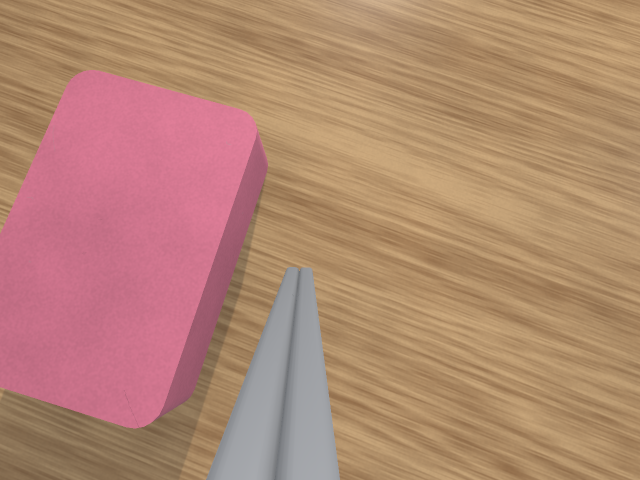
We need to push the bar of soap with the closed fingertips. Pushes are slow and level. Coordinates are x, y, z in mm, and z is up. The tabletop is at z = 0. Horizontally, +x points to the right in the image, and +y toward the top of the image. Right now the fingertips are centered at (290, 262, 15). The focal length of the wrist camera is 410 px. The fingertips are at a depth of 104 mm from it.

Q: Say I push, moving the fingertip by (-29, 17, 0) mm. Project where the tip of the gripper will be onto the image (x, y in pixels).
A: (190, 218)

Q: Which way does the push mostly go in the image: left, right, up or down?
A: left

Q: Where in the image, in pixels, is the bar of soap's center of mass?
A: (133, 242)

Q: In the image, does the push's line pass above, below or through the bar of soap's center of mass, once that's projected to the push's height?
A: Above it

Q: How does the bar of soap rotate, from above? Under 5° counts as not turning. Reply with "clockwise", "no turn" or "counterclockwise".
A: counterclockwise

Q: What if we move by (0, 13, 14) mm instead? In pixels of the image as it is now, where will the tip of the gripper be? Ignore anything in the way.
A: (297, 220)

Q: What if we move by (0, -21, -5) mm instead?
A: (299, 367)

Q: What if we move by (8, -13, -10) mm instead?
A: (328, 334)
